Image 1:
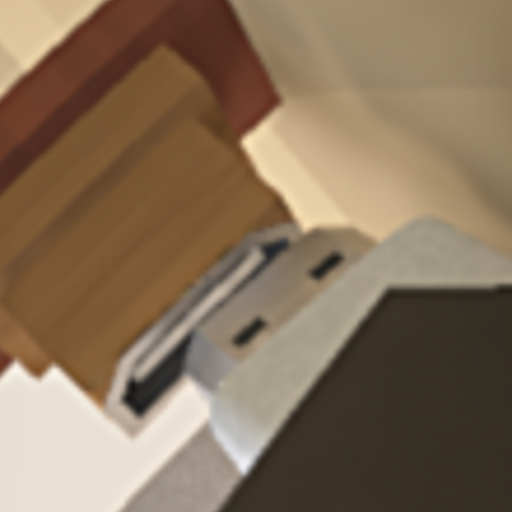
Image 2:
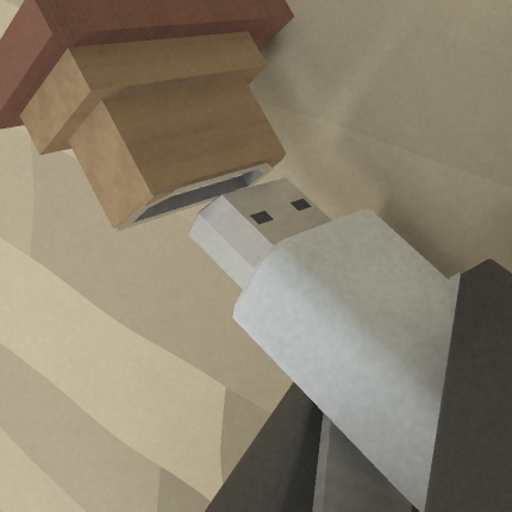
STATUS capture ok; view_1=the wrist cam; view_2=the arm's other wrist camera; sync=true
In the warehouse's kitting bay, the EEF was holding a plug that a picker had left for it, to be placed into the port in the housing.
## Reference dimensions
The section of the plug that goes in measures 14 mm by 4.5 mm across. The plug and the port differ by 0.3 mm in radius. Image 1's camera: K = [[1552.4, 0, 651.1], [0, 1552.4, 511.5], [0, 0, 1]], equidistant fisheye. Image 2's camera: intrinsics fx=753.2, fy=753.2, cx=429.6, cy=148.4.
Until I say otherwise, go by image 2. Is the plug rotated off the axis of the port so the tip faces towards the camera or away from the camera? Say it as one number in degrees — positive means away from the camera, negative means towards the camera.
15
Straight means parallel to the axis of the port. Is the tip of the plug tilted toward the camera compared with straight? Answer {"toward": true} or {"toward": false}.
{"toward": false}
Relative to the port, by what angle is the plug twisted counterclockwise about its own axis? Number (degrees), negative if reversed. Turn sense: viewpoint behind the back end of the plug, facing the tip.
-6
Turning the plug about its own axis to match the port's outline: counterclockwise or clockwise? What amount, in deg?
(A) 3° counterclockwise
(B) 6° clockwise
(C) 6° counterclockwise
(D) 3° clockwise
C
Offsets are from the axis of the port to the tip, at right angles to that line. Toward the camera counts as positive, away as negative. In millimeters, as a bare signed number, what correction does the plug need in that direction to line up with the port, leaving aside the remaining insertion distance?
2.3
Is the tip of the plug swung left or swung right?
It's swung left.
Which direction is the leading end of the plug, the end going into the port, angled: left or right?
left
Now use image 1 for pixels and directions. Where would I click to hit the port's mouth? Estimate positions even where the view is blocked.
(205, 321)
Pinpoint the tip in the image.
(268, 299)
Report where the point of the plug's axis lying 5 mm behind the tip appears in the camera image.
(310, 329)
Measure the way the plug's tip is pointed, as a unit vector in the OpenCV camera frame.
[-0.67, -0.45, 0.59]
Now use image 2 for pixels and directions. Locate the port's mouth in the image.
(207, 191)
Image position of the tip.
(245, 200)
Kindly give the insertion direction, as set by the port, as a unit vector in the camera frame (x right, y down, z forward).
[-0.50, -0.85, 0.13]
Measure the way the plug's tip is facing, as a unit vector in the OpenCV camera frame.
[-0.73, -0.62, 0.30]
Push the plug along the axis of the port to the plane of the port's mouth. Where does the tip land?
(235, 182)
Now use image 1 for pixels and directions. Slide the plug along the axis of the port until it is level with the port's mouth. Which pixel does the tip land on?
(247, 280)
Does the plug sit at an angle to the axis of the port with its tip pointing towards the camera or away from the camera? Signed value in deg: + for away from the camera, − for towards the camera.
21
